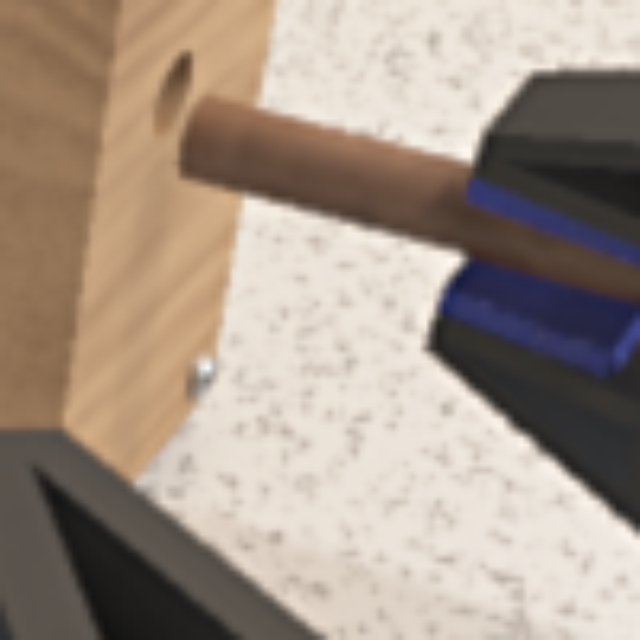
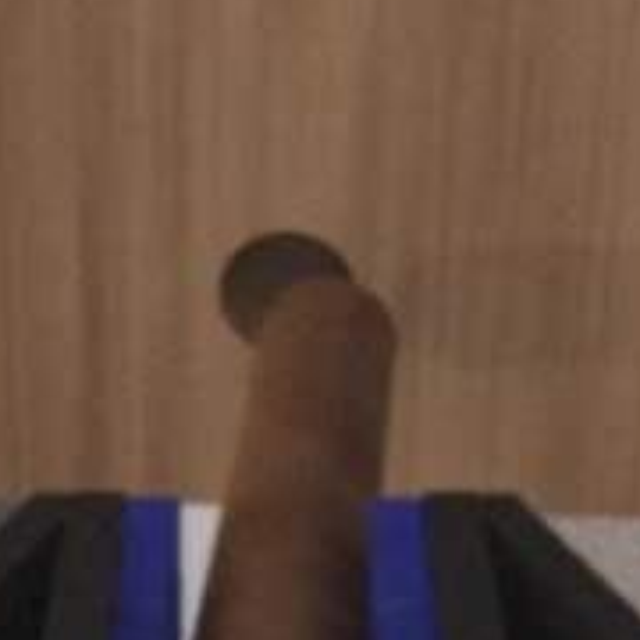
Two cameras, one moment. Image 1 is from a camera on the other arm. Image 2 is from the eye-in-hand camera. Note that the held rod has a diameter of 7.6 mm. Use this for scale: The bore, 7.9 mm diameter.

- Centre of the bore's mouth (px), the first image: (173, 94)
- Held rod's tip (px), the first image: (195, 136)
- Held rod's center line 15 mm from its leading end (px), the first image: (367, 182)
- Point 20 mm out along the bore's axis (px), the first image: (399, 169)
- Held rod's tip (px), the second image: (330, 339)
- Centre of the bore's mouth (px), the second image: (286, 293)
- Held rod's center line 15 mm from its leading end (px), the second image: (307, 476)
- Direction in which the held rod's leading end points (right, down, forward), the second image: [0.10, -0.43, 0.90]
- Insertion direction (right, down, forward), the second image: [0.04, -0.45, 0.89]
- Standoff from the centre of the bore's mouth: 3.0 mm
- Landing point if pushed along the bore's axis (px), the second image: (330, 314)
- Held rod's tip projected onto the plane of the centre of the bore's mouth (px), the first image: (163, 126)

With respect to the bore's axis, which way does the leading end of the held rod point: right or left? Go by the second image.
Right

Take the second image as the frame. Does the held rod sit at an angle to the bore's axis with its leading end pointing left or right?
Right

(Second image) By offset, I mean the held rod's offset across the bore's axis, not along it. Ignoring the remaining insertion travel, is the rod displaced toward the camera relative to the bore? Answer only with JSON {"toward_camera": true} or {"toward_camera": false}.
{"toward_camera": false}

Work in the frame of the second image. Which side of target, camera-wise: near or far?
Far.
